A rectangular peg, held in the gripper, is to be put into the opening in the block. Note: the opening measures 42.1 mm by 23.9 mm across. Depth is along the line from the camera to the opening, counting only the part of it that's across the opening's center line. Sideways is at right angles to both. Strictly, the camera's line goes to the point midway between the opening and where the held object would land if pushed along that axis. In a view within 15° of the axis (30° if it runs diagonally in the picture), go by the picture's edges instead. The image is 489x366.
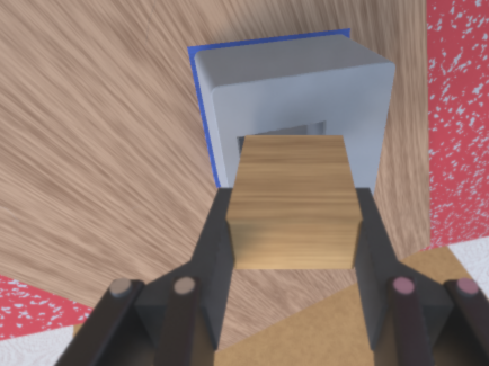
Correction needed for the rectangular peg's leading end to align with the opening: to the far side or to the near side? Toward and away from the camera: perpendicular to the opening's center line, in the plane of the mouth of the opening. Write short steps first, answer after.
Leading end at (294, 157), opening at (284, 152)
Gap along the axis ≈ 15.0 mm
Pushed straight in, it lands at (283, 141)
Its miss has a component of 9.0 px to the near side
Scale that way ≈ 1.72 px/mm
Offset = 9.0 / 1.72 = 5.2 mm
So: far side

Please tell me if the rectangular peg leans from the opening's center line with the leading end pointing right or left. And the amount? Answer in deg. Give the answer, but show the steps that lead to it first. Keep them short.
Leading end at (294, 157)
50 mm back along its center line: (294, 234)
If it were straight, that would be at (343, 229)
The difference has a component of 42.9 px left
At about 2.94 px/mm, that's 42.9 / 2.94 = 14.6 mm
Its tail end leans asin(14.6 / 50) = 17° that way, so its leading end points right
So: 17° right

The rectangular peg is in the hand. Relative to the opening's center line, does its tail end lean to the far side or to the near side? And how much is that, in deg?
10° to the near side

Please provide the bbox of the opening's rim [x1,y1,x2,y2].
[239, 122, 324, 181]

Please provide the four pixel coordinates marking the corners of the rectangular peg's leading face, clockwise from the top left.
(248, 136), (339, 136), (335, 176), (252, 176)

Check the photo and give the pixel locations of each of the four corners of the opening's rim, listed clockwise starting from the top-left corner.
(239, 138), (324, 122), (322, 164), (245, 181)

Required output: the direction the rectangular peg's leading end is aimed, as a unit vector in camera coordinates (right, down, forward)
[0.00, -0.64, 0.77]
